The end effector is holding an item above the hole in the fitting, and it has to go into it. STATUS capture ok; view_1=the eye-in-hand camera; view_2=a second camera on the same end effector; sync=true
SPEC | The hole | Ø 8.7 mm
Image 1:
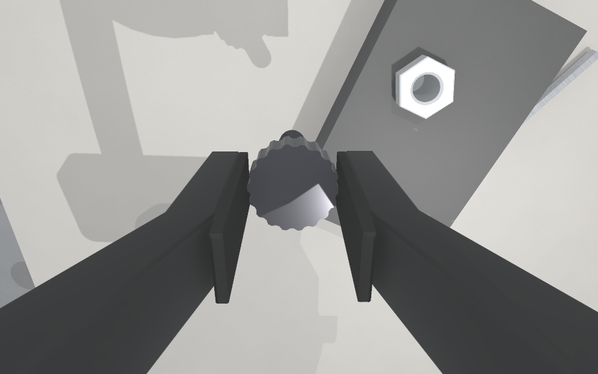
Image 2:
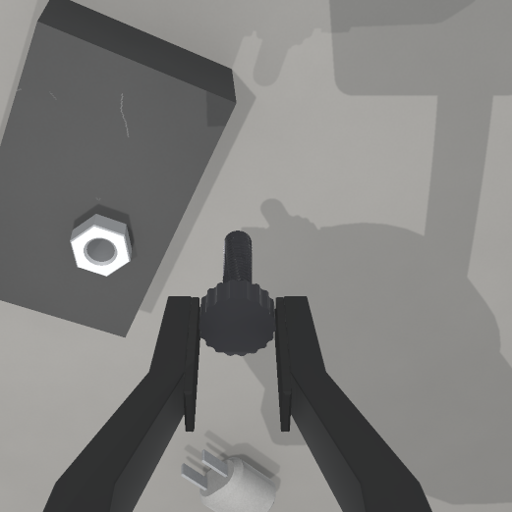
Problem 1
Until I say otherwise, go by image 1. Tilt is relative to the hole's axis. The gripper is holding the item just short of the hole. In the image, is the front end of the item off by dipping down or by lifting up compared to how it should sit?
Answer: down
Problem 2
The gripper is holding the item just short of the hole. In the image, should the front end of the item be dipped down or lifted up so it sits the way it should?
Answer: up
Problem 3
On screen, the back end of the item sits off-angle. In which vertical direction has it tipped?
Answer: Up
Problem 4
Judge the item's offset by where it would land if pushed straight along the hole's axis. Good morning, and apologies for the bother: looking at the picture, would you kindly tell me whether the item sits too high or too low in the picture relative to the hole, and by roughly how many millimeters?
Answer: Too low, by 13.2 mm
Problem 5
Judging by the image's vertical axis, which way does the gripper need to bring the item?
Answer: Up
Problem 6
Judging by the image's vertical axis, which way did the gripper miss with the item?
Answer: Down
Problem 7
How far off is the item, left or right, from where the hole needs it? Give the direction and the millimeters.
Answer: 42.0 mm left
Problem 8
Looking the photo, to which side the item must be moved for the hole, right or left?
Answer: Right
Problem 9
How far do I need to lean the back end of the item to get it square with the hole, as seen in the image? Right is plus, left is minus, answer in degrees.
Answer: -3.3°
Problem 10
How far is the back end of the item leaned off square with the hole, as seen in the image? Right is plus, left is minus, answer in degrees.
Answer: 3.3°
